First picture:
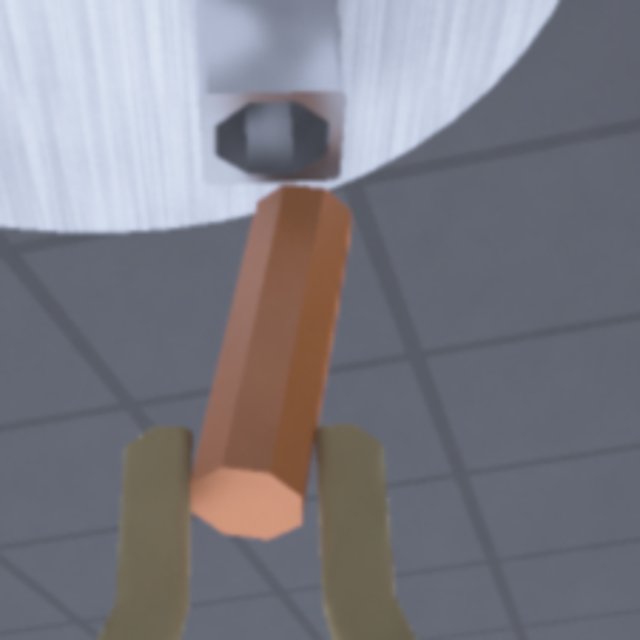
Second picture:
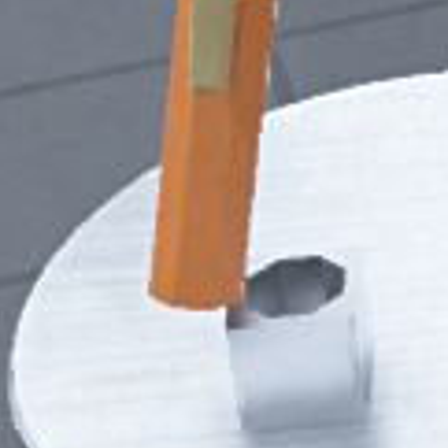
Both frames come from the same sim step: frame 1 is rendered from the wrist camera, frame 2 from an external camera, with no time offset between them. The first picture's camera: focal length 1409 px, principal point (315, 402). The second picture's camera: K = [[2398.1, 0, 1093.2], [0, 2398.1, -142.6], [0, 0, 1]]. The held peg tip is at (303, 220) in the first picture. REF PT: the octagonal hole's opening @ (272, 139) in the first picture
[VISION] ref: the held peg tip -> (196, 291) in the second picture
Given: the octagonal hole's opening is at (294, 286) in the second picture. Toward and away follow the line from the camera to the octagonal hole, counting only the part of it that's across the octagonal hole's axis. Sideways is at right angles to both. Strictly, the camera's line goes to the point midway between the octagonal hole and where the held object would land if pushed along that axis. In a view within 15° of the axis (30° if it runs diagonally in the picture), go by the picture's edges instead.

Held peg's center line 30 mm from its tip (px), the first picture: (258, 442)
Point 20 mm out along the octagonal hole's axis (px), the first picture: (283, 310)
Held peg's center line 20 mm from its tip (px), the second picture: (214, 126)
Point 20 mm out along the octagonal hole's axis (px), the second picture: (271, 141)
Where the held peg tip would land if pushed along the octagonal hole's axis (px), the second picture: (200, 312)
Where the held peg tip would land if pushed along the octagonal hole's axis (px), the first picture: (302, 198)

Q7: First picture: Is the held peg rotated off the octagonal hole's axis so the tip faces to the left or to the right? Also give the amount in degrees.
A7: Right, 11 deg

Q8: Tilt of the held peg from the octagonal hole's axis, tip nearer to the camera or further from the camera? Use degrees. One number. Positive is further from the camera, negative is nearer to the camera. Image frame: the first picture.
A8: 13

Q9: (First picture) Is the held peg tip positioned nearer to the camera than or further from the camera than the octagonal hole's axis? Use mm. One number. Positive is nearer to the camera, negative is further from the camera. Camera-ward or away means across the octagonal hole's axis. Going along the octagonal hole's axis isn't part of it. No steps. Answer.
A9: -10.1

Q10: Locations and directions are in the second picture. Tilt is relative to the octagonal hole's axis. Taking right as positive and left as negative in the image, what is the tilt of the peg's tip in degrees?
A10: -14°
